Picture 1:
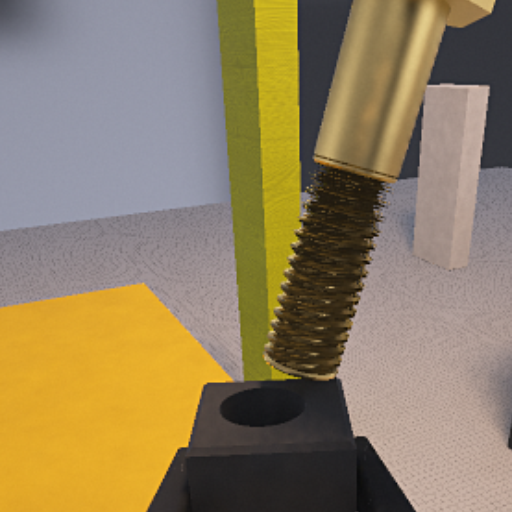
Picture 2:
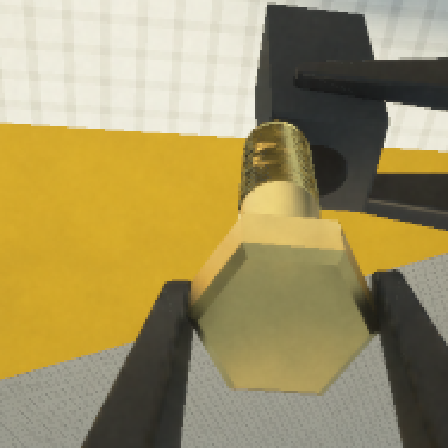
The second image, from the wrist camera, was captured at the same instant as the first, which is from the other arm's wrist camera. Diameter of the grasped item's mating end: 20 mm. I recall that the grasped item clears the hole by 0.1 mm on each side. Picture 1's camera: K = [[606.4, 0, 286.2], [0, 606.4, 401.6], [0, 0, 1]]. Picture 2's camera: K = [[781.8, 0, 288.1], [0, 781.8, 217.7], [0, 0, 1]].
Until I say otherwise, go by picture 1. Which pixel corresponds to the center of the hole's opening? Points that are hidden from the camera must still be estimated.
(262, 405)

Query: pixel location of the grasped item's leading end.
(299, 365)

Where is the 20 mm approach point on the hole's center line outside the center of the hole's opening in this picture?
(256, 324)

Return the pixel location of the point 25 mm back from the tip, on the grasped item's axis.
(327, 268)

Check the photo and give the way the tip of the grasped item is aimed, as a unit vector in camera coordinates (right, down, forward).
[-0.25, 0.89, 0.38]

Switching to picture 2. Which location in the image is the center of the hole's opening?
(314, 172)

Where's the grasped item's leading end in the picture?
(276, 151)

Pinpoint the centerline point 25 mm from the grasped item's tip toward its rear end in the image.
(277, 183)

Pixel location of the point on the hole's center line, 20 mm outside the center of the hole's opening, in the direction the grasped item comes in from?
(319, 215)

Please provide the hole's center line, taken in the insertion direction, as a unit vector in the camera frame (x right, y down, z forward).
[-0.04, -0.66, 0.75]

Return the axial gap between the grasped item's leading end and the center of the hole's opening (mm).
4.2

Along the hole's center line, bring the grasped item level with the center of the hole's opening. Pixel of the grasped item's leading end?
(276, 143)

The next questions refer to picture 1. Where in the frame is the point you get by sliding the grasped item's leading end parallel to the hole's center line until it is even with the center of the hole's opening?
(300, 380)

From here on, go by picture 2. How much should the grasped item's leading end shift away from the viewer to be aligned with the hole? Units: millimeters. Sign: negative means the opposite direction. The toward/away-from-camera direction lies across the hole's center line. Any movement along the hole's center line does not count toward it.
+12.0

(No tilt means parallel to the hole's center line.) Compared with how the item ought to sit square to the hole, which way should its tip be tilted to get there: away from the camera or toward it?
Toward it

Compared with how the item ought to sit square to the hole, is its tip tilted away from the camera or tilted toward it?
Away from the camera

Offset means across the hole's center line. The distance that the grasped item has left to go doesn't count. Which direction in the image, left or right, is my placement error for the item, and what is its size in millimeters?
Left, 10.9 mm

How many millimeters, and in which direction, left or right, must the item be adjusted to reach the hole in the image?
10.9 mm, right
